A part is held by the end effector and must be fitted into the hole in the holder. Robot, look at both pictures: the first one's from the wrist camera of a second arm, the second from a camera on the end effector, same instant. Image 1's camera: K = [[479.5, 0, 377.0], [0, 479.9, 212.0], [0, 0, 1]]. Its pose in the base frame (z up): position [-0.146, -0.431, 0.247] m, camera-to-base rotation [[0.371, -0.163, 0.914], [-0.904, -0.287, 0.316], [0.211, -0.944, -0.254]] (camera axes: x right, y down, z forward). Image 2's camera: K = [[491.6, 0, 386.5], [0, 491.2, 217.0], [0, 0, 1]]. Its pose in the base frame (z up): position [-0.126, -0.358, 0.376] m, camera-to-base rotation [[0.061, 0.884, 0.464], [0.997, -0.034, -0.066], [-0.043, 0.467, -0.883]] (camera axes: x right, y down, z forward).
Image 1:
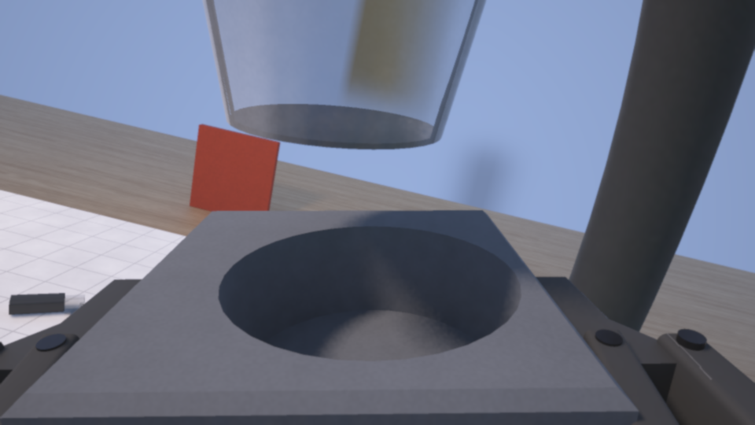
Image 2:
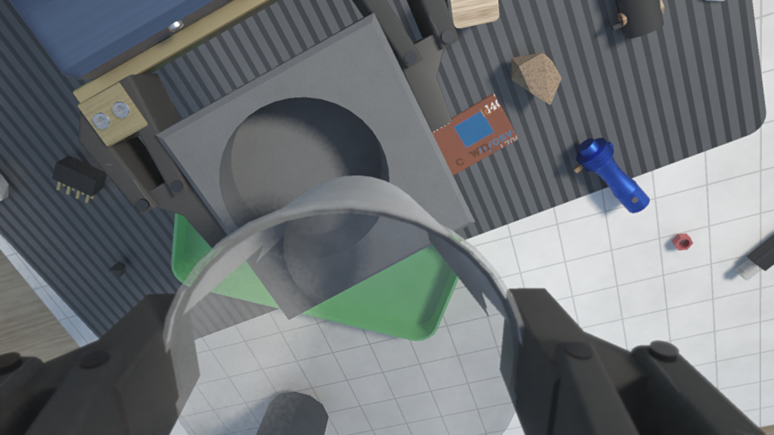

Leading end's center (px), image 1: (336, 124)
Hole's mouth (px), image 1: (370, 274)
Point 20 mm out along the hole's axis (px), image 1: (370, 185)
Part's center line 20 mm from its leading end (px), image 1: (342, 36)
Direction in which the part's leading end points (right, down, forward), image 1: [-0.09, 0.93, 0.34]
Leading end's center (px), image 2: (356, 248)
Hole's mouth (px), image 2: (306, 182)
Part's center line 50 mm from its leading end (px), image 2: (350, 332)
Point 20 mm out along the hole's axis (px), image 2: (304, 199)
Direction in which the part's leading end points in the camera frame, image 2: [-0.03, -0.35, 0.94]
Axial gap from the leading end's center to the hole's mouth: 29.8 mm
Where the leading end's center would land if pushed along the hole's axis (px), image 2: (351, 217)
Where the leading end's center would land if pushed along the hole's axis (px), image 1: (339, 240)
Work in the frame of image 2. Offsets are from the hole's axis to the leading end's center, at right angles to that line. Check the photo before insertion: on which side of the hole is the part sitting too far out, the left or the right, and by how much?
The right, 16.5 mm
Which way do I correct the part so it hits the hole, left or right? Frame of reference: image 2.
left
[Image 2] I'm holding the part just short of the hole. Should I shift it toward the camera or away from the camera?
I should shift it toward the camera.
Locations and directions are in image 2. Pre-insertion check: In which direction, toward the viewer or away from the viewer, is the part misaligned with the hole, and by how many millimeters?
Away from the viewer, 15.1 mm
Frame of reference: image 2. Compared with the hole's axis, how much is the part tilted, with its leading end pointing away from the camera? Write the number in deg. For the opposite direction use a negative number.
0
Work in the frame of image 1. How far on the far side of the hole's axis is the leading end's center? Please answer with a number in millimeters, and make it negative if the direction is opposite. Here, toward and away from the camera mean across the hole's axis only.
+21.2
